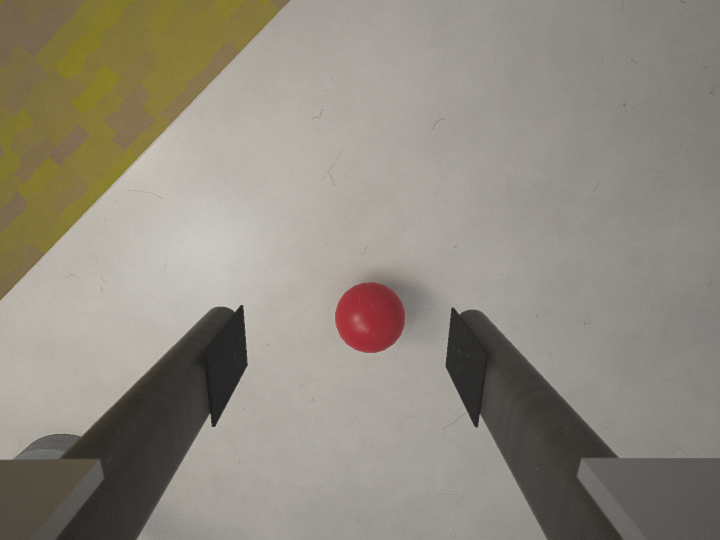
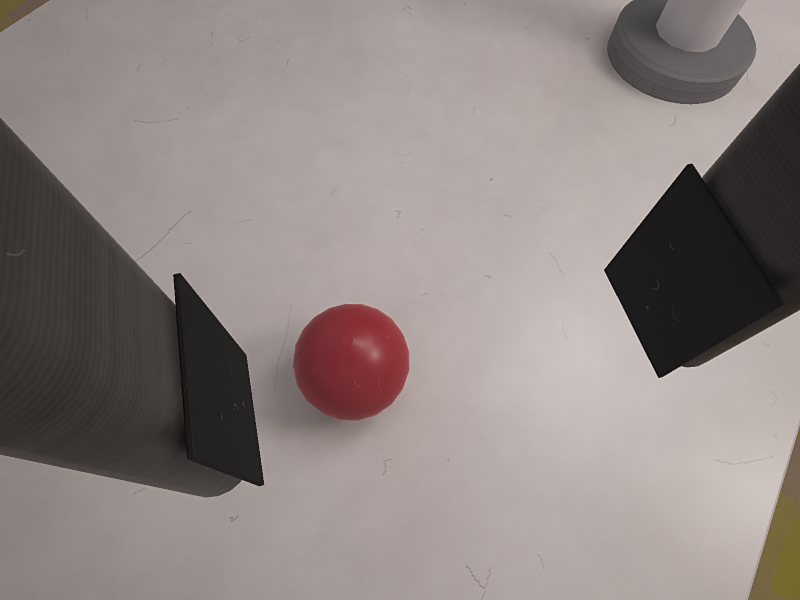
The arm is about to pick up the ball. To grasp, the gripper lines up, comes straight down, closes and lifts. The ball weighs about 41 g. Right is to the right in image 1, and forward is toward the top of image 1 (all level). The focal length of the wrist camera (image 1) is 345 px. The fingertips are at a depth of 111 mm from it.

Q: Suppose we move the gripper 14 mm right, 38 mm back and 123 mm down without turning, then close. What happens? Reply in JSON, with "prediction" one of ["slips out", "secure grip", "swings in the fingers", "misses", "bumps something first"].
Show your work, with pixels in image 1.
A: Open fingertips: (323, 303) and (416, 304)
Their height above the table: 31 mm
Way in: clear.
The fingers overlap it by 19 mm from their tips.
Width at the pads: 47 mm
Once gripped, the pads press on it about 10° from head-on.
Weight: about 41 g
Center of mass: (370, 317), 12 mm horizontally from the middle of where it's gripped
The pads can hold that.
Answer: {"prediction": "secure grip"}

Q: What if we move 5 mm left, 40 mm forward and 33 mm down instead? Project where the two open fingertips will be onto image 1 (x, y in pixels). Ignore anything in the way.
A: (247, 201) and (419, 204)

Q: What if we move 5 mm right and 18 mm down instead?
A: (273, 313) and (448, 315)
